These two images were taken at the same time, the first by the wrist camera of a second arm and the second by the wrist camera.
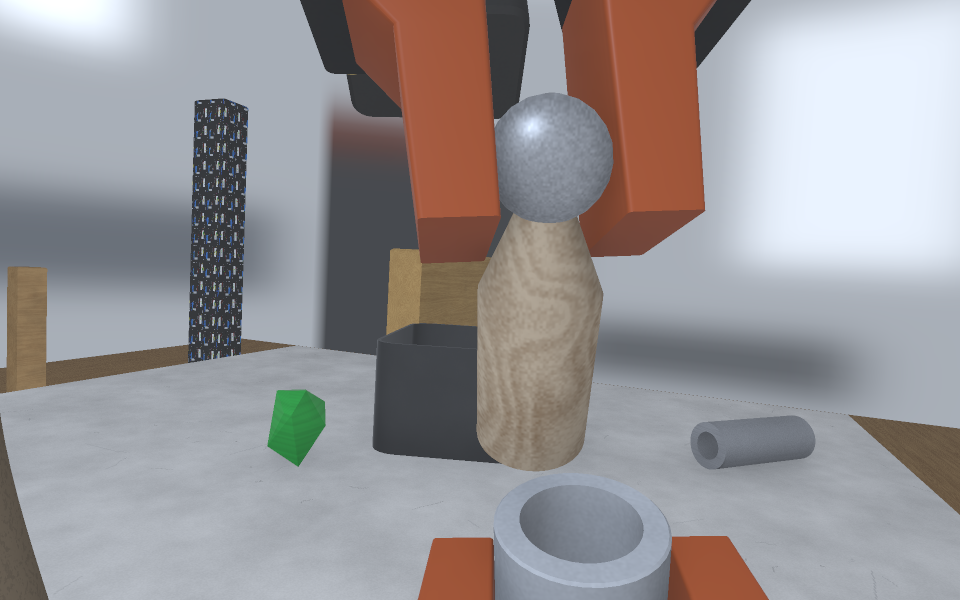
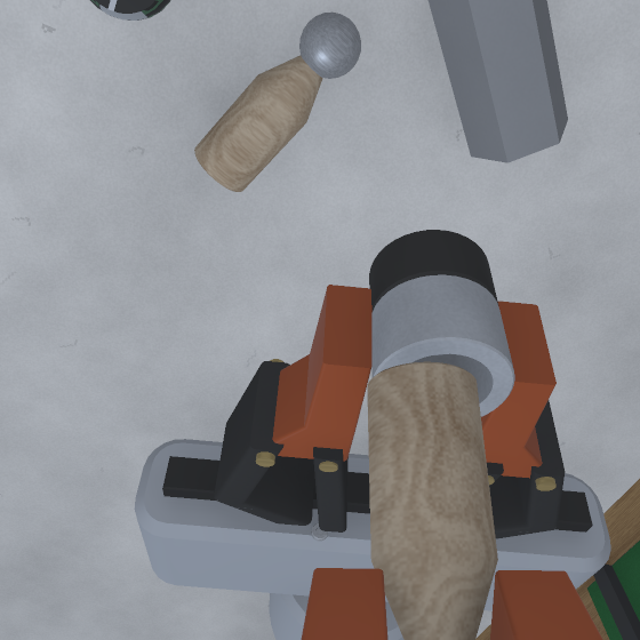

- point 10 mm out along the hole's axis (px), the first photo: [581, 463]
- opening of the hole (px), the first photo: [580, 520]
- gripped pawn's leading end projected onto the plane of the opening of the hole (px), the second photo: [417, 344]
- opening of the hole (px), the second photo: [442, 386]
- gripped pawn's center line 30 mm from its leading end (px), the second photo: [434, 572]
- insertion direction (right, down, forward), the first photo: [0.02, 0.97, 0.26]
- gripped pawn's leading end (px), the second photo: [421, 384]
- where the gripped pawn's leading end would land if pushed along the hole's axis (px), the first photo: [530, 479]
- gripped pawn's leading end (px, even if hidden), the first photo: [530, 433]

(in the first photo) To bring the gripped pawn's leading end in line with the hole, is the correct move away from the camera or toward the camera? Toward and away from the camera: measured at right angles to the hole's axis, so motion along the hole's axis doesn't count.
toward

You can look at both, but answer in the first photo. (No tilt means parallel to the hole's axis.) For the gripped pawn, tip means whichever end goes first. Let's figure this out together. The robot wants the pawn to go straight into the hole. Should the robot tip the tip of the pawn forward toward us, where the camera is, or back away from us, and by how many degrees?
Forward toward us, 13.9 degrees.
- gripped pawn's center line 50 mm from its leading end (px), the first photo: [550, 142]
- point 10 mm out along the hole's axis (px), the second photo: [448, 429]

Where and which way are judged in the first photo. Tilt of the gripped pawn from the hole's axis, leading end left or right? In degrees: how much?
left, 3.7°

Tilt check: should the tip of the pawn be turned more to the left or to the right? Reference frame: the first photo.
right

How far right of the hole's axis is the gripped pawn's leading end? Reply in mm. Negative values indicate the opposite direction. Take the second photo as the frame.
-3.8

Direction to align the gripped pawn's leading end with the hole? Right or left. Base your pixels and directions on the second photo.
right
